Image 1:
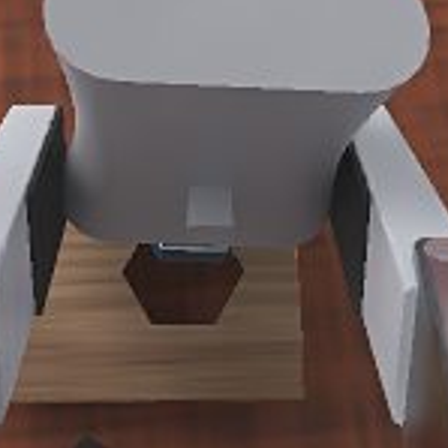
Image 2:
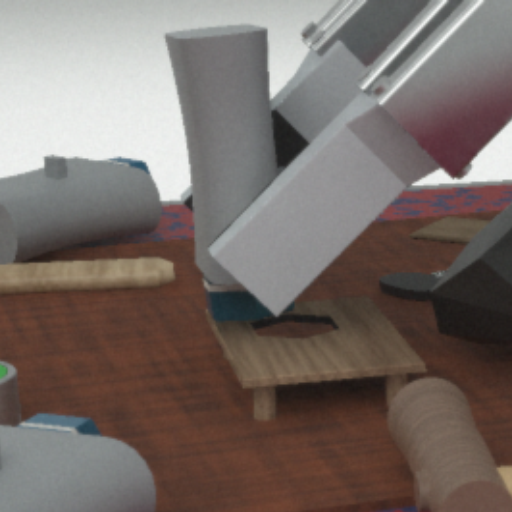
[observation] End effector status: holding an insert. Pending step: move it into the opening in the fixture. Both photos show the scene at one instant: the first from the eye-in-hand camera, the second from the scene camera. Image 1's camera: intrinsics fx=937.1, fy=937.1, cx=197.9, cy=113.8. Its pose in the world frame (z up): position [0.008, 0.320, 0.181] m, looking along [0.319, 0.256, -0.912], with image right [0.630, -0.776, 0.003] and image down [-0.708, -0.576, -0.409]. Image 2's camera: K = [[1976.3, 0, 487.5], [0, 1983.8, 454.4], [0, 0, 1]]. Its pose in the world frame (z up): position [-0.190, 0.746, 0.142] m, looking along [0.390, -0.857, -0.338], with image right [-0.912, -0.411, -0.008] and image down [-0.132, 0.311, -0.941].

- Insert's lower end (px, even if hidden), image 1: x=190, y=213
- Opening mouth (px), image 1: x=183, y=271
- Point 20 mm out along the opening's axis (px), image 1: x=181, y=240
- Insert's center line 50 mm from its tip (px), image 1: x=224, y=78
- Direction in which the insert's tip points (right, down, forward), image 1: [-0.10, 0.47, 0.88]
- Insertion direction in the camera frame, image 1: [0.00, 0.41, 0.91]
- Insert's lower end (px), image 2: x=251, y=312
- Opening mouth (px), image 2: x=294, y=325
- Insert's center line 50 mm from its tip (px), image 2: x=223, y=100
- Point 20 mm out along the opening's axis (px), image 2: x=291, y=243
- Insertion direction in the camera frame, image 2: [0.01, 0.94, 0.34]
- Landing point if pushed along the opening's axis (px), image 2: x=252, y=327
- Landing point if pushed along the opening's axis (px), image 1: x=190, y=219
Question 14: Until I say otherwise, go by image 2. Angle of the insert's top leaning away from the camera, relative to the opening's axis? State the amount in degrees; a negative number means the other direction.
5
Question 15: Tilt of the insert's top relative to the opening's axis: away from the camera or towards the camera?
Away
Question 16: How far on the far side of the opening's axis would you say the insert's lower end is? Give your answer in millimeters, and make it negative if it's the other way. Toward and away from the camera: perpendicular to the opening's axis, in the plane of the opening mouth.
-0.1
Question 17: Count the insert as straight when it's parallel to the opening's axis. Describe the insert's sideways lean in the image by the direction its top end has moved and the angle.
Left, 5°
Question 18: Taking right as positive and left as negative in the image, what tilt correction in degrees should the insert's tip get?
-5°
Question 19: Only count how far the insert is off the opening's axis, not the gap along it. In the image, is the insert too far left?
Yes
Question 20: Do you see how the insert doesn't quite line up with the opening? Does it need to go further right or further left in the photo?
It needs to go further right.
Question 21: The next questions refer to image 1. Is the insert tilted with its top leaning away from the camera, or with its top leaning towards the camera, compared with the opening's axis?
Away
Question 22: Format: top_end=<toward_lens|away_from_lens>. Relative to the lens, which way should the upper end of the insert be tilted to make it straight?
top_end=toward_lens
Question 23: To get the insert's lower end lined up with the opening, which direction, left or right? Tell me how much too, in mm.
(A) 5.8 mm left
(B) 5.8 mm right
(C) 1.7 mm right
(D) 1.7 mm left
D
